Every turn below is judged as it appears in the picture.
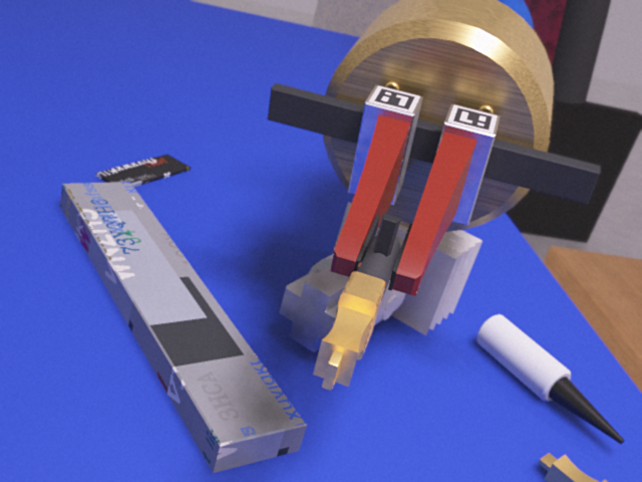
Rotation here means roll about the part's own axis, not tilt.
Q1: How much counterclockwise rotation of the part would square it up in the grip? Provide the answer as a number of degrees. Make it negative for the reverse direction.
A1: +2
